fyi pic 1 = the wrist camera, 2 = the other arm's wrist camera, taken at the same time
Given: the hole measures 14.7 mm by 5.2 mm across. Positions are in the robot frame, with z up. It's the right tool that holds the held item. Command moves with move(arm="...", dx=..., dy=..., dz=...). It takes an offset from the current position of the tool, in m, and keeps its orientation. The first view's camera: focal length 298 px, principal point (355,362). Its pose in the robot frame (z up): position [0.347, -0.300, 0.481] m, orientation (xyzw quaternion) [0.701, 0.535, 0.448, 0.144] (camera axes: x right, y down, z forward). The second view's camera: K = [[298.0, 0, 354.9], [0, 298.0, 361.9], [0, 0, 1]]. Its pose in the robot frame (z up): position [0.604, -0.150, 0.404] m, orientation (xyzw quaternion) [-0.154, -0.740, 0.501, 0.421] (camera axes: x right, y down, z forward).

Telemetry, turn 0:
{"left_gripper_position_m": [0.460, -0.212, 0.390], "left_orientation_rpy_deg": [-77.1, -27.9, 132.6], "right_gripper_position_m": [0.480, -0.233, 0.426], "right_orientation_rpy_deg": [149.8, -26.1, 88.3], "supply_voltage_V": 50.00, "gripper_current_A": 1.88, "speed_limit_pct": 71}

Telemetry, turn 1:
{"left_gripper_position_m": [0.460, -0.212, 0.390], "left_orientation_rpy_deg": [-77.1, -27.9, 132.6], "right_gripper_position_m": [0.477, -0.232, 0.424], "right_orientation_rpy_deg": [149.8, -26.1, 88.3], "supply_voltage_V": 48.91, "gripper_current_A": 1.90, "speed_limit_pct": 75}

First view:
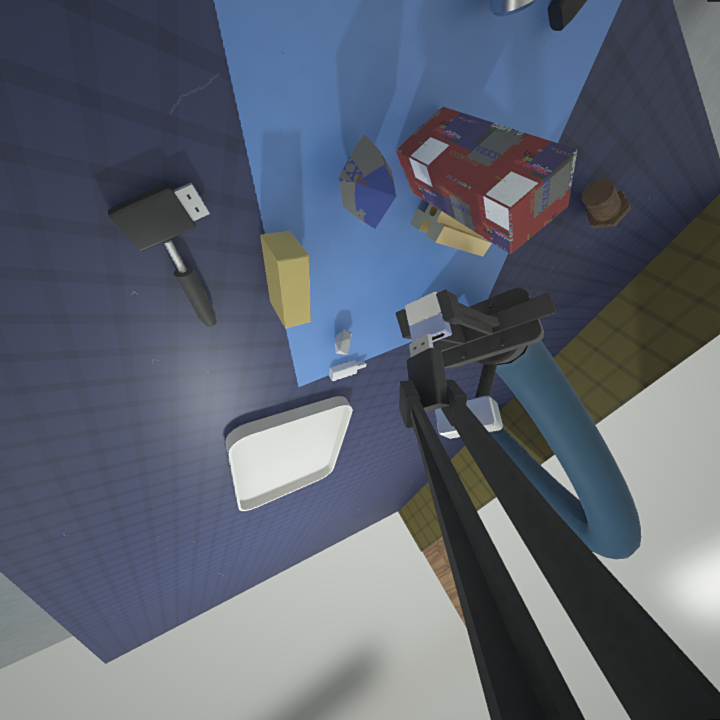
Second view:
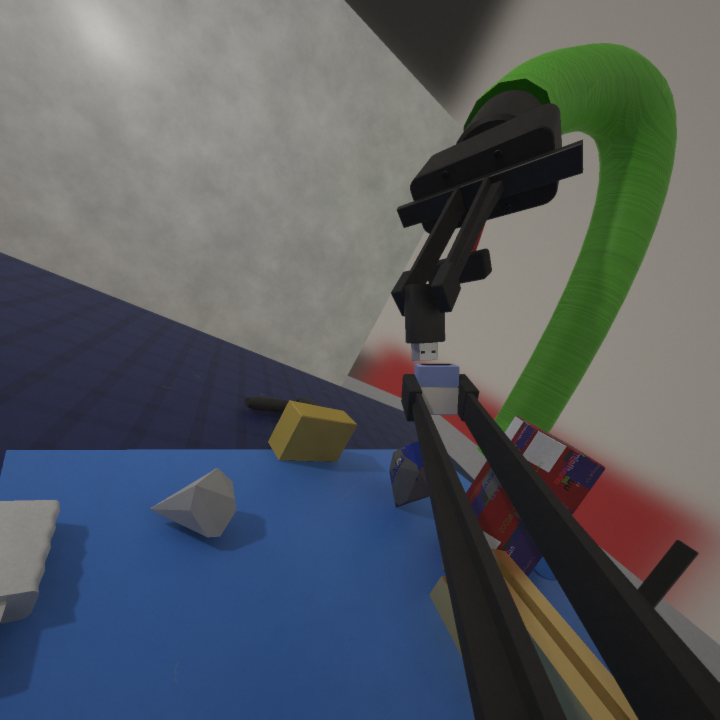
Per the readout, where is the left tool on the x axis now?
0.460
